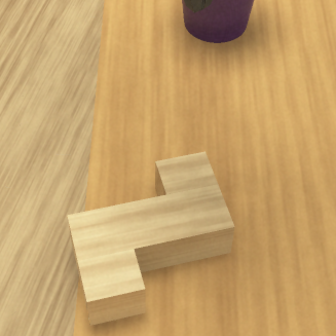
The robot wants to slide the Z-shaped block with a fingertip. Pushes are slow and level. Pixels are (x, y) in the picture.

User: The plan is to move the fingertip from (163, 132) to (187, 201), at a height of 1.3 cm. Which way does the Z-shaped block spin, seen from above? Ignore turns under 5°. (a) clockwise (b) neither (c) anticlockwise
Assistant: a
